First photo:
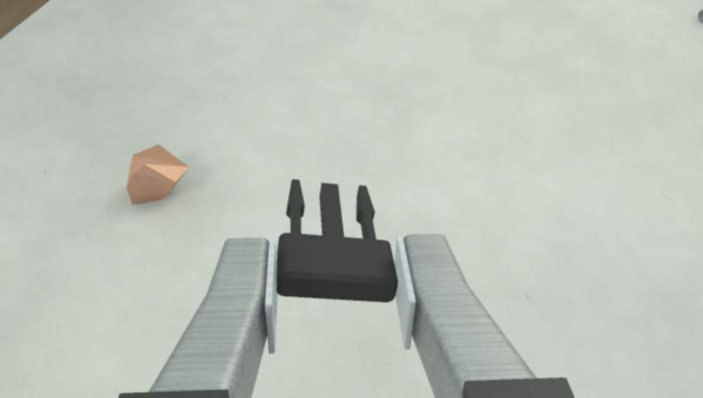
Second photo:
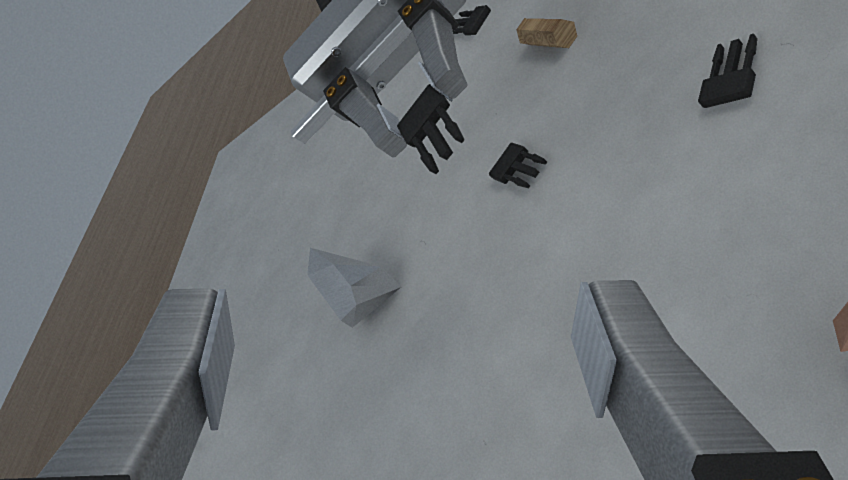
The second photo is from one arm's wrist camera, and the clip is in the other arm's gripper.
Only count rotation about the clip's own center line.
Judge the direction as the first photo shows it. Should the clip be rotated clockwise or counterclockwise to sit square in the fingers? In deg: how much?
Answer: counterclockwise, 8°
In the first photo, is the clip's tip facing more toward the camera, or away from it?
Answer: away
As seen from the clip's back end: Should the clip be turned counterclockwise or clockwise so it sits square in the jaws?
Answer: counterclockwise
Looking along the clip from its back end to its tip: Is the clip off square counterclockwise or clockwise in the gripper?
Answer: clockwise
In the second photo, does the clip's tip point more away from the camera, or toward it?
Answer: toward
